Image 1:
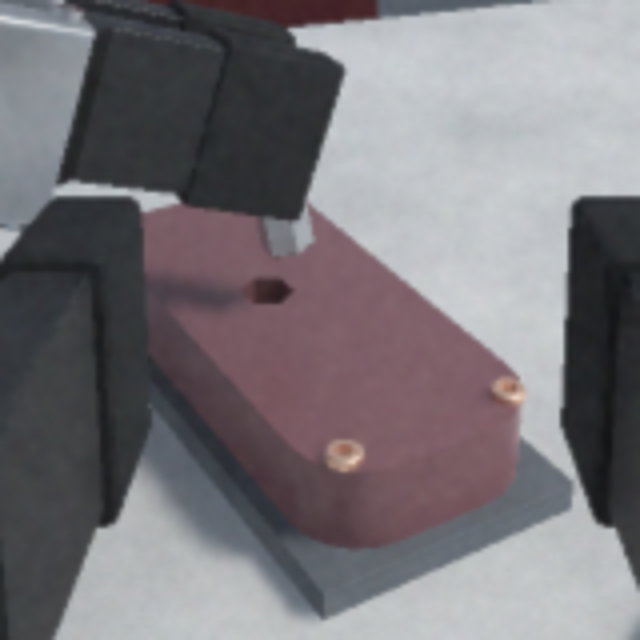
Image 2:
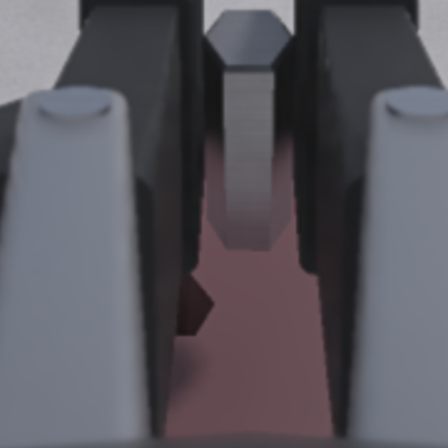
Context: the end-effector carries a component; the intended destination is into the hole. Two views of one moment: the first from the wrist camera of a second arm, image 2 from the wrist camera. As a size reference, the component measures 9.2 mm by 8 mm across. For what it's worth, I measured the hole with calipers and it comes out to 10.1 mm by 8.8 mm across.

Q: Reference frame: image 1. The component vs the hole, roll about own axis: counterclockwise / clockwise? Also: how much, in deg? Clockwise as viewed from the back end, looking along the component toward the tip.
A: Clockwise, 5 degrees

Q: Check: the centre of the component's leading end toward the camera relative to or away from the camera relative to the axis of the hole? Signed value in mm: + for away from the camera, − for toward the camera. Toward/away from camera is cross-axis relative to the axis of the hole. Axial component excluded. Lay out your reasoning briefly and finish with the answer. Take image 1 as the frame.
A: Image 1: tip at [288, 246], hole at [267, 290]
Image 2: tip at [248, 222], hole at [171, 304]
Let g be the gap along the axis, d the offset away from image 1's camera, and s the offset to the right in image 1
s ≈ 3.9 mm
In image 1 it looks 7.7 mm out along the axis: 0.85 g + 0.53 d = 7.7
In image 2 it looks 7.8 mm across the axis (right is positive): -0.92 d + 0.39 s = 7.8
Solving: g = 13.3 mm, d = -6.8 mm
So: -6.8

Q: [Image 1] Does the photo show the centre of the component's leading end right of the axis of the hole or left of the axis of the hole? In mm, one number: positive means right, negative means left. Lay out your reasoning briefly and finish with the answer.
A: Tip at [288, 246], hole at [267, 290]
Gap along the axis ≈ 13.4 mm
Pushed straight in, it lands at [288, 310]
Its miss has a component of 21.3 px right
Scale that way ≈ 5.52 px/mm
Offset = 21.3 / 5.52 = 3.9 mm
So: 3.9

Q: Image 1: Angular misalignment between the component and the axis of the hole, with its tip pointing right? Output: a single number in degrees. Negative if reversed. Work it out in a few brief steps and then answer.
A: Tip at [288, 246]
10 mm back along its center line: [278, 196]
If it were straight, that would be at [288, 195]
The difference has a component of 10.0 px left
At about 5.86 px/mm, that's 10.0 / 5.86 = 1.7 mm
Its back end leans asin(1.7 / 10) = 10° that way, so its tip points right
So: 10
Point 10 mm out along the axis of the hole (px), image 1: [266, 243]
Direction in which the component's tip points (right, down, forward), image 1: [0.15, 0.87, 0.46]
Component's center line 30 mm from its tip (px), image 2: [248, 40]
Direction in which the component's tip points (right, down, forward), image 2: [0.00, 0.72, 0.70]
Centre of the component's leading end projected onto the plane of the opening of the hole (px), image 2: [239, 302]

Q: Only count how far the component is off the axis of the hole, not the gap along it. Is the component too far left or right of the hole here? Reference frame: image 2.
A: right
